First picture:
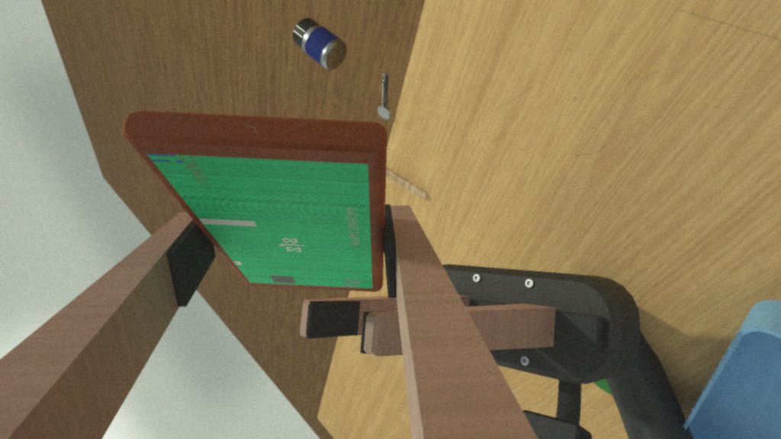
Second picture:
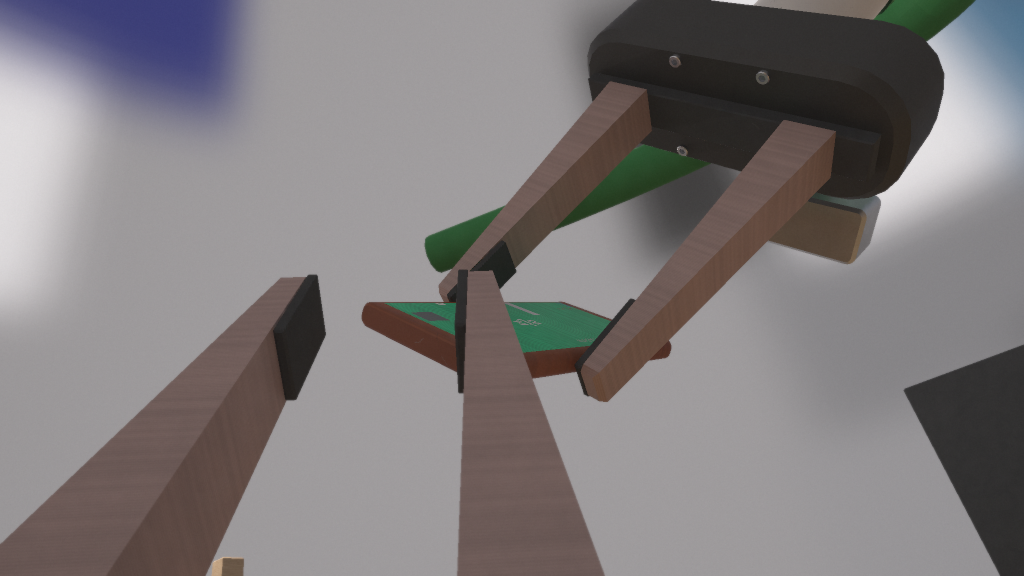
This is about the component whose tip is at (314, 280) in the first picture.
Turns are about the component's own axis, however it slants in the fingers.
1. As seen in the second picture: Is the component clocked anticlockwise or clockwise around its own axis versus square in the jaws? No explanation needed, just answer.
Anticlockwise
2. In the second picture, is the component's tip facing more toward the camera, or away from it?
Toward
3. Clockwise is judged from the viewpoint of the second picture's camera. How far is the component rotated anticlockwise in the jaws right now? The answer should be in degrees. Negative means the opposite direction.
+5
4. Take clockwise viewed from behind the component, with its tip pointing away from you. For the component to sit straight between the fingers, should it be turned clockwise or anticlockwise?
Anticlockwise
